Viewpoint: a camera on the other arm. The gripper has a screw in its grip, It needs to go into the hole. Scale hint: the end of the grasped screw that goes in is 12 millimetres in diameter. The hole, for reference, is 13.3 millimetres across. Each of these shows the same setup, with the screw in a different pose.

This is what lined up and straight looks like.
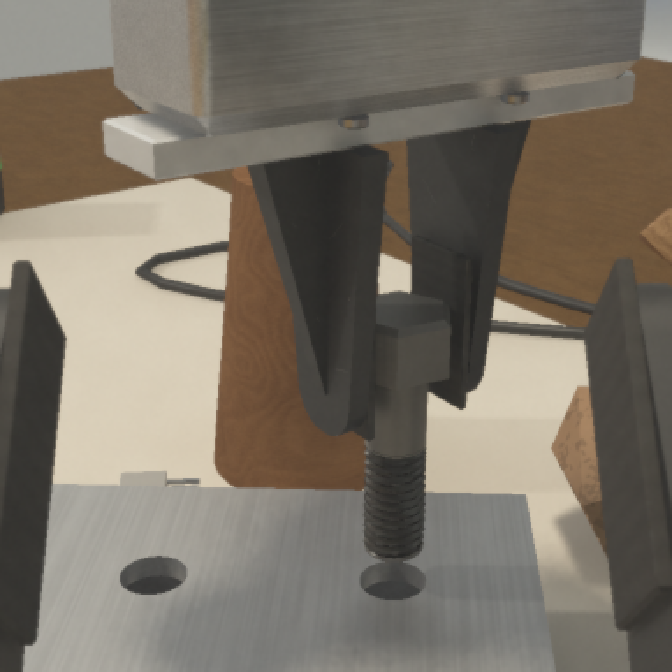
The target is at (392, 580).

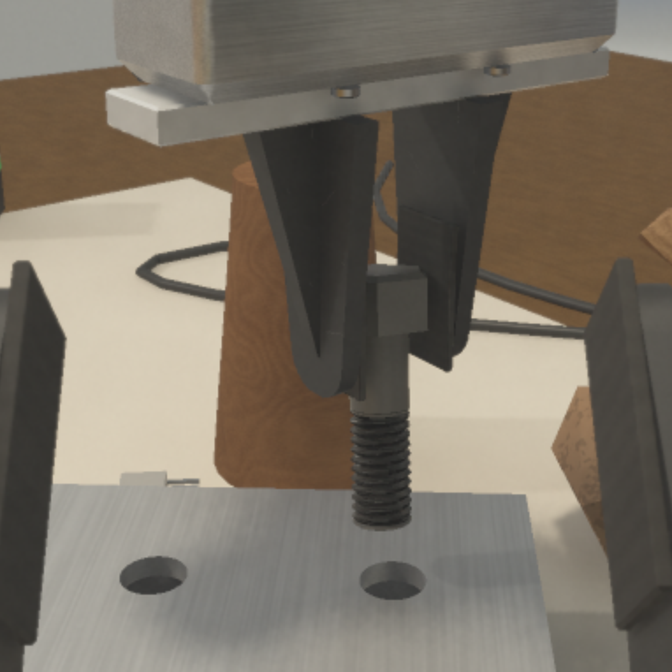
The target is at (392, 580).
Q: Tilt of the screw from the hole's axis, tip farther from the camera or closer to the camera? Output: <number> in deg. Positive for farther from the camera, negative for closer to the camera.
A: -13
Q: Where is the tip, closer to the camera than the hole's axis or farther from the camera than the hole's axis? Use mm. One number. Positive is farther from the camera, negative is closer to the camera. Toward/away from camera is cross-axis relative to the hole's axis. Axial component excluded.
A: 3.3

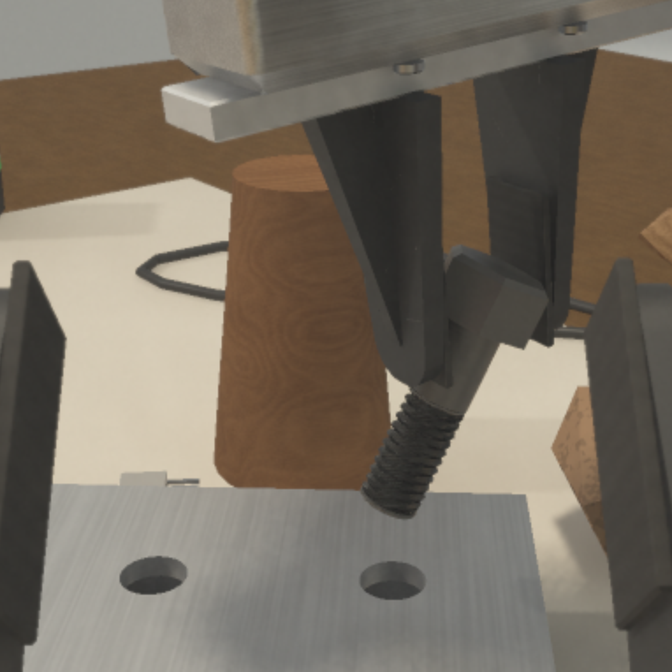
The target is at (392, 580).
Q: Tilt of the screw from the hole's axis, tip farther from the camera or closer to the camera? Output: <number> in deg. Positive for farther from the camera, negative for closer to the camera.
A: -8
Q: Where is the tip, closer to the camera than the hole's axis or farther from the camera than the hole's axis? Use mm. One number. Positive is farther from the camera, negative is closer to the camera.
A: -4.1

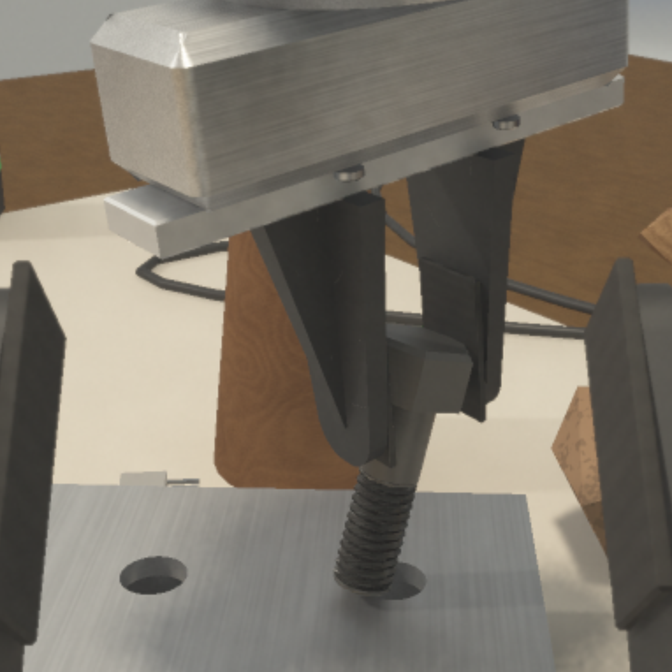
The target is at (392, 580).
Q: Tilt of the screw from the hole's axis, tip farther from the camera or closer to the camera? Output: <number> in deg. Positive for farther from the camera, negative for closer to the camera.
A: -9
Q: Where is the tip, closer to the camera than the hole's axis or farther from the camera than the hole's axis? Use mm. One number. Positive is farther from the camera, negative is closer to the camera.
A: -4.5

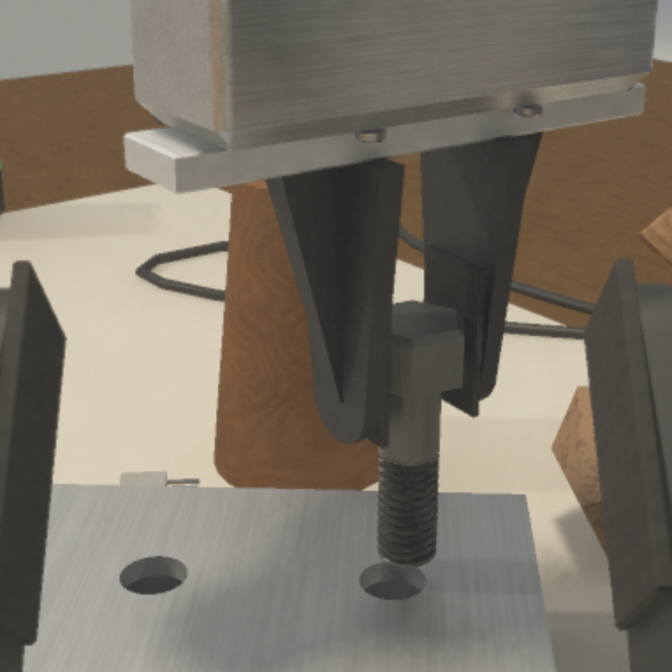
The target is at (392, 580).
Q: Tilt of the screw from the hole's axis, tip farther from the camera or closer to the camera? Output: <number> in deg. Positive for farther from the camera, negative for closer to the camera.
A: 0
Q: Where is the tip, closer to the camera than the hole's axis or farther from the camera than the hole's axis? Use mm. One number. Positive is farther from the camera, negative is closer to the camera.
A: 2.0

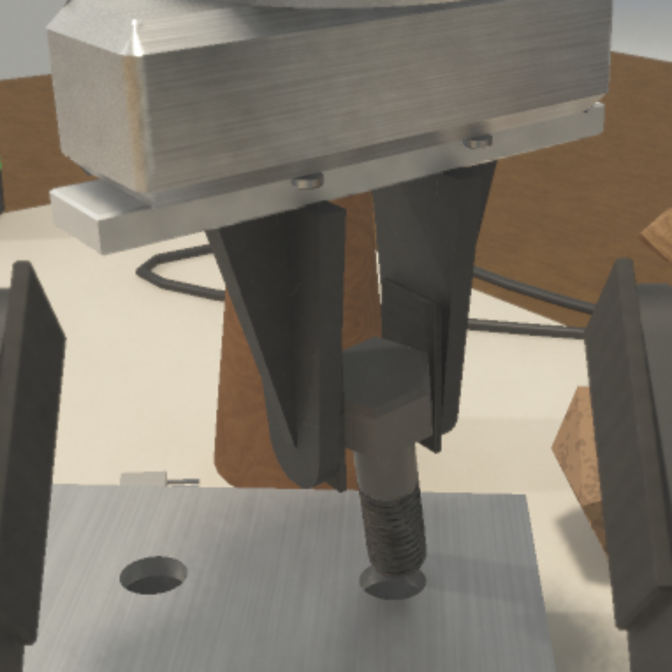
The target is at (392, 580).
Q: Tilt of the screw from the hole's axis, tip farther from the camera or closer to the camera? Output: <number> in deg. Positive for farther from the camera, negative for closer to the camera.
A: 18
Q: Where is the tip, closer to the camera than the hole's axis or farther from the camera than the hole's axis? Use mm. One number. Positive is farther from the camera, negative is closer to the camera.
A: 4.7

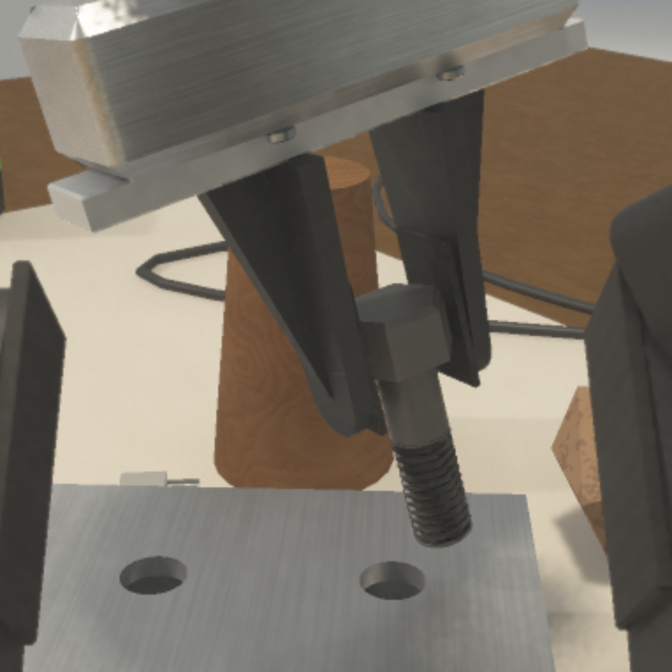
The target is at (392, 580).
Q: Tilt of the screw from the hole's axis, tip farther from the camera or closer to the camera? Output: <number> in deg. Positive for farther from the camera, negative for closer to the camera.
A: 1
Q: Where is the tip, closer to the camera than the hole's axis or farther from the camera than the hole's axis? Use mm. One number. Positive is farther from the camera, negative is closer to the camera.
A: 3.4

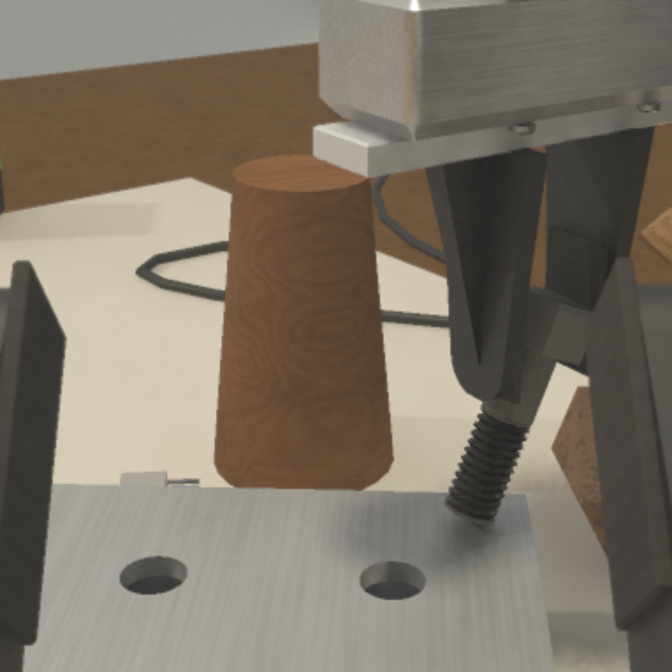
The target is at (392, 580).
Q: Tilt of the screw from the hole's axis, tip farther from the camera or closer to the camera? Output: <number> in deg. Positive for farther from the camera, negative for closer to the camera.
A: -14
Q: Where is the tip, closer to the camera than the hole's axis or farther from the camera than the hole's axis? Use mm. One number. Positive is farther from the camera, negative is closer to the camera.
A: 22.8
